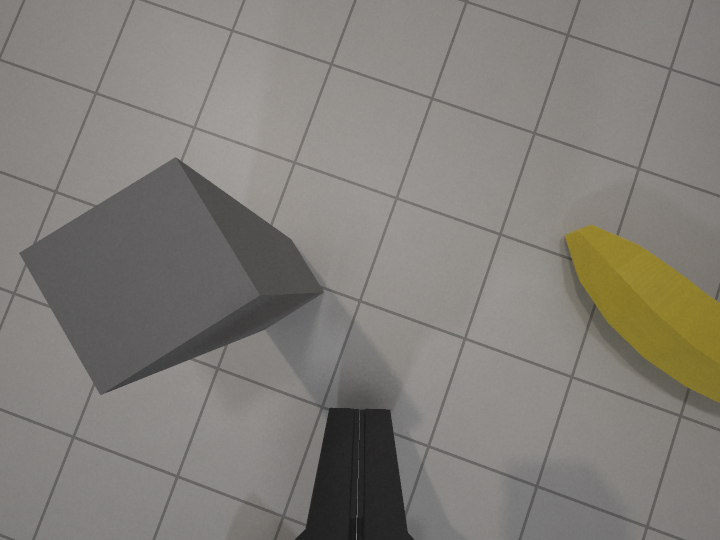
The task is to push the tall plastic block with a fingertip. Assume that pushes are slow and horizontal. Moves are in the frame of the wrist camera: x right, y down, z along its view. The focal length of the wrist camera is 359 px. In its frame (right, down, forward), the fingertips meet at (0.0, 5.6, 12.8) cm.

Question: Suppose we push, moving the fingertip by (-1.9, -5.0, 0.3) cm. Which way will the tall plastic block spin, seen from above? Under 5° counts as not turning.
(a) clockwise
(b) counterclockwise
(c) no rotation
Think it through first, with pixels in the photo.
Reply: The push goes from (359, 426) to (307, 285).
In the photo, it goes mostly up.
The center of mass is at (239, 281). Projected to the push's height, it's at (271, 283).
The push's line passes right of the center of mass.
Pushing up, right of the center of mass, turns it counterclockwise.
Answer: b

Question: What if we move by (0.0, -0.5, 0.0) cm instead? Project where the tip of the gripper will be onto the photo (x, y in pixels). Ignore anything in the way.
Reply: (359, 412)

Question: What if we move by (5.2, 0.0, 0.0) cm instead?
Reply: (505, 426)
